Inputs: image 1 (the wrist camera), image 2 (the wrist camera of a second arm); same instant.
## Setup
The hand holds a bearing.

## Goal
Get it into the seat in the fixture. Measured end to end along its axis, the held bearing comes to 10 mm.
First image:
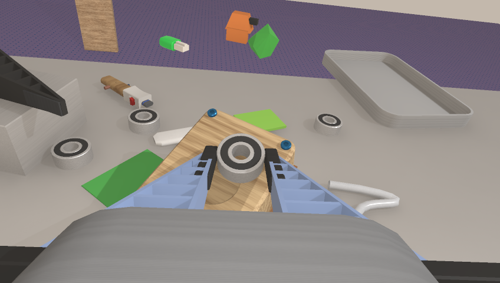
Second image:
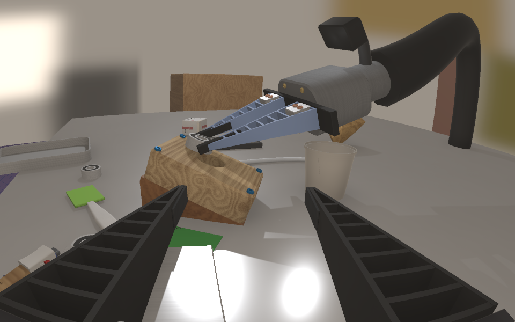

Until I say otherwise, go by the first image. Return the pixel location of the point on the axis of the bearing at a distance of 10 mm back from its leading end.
(241,152)
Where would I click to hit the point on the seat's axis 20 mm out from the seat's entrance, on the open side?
(208,159)
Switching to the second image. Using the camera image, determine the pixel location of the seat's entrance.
(210,159)
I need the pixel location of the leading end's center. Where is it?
(198,148)
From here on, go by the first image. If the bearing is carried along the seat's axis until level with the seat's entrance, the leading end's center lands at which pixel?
(240,164)
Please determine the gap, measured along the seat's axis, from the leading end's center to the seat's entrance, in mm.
1.7
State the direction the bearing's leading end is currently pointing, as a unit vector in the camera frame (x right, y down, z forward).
[-0.05, 0.59, 0.81]
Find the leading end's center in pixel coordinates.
(240,162)
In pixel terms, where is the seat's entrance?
(215,180)
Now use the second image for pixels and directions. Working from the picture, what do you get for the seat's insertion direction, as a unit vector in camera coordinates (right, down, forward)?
[-0.38, 0.87, 0.31]
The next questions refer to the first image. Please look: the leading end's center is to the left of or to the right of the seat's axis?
right
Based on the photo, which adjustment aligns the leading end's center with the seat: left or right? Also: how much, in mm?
15.1 mm left
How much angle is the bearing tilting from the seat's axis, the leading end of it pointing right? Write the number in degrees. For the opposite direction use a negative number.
-6
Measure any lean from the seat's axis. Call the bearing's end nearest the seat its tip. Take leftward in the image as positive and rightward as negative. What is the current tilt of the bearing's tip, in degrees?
6°
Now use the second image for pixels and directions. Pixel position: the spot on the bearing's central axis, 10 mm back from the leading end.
(201,138)
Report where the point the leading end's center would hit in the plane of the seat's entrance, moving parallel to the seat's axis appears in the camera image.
(197,150)
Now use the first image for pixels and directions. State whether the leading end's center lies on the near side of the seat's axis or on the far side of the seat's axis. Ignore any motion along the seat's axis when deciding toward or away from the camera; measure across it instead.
far side
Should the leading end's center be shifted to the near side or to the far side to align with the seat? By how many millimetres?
6.3 mm to the near side
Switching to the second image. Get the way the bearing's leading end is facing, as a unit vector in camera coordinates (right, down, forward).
[-0.35, 0.91, 0.22]
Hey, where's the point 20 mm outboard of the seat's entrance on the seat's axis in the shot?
(218,138)
